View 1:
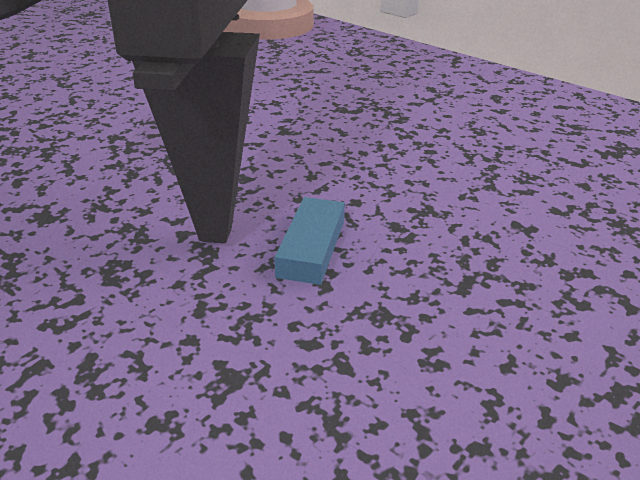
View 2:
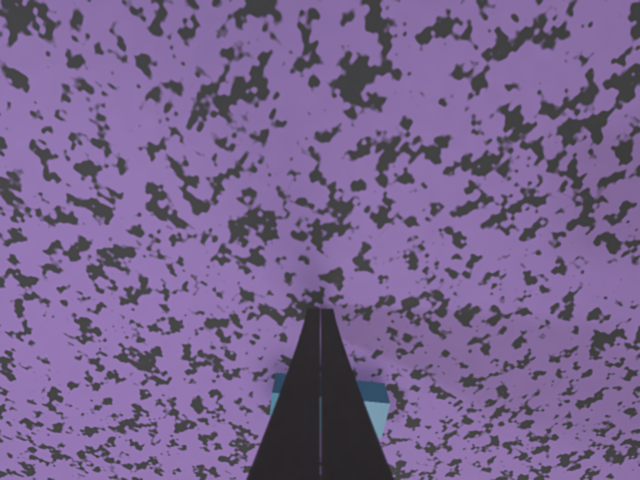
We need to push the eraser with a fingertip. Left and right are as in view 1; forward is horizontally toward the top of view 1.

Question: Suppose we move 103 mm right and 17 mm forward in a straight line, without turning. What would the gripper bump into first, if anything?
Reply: The eraser
